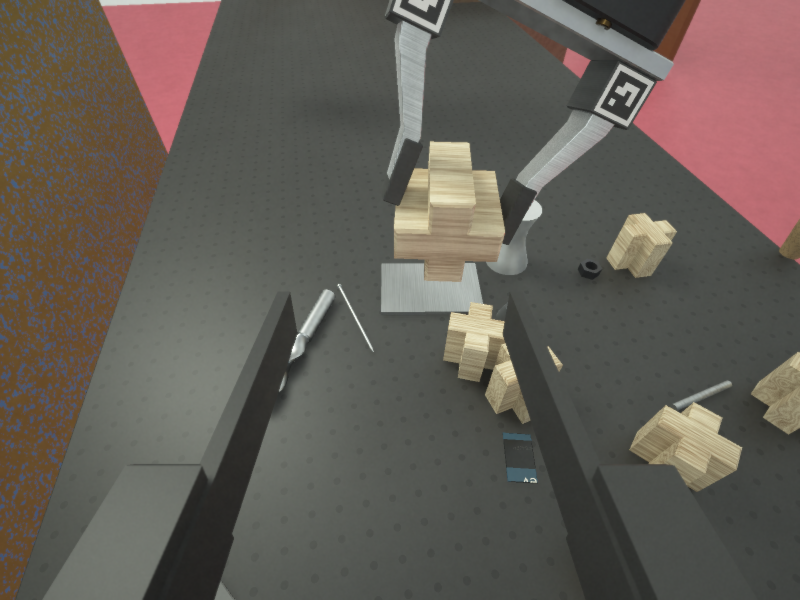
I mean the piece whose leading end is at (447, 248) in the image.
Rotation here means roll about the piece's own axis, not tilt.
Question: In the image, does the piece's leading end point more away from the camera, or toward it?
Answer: toward
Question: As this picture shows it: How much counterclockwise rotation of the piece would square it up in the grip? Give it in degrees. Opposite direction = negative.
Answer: -22
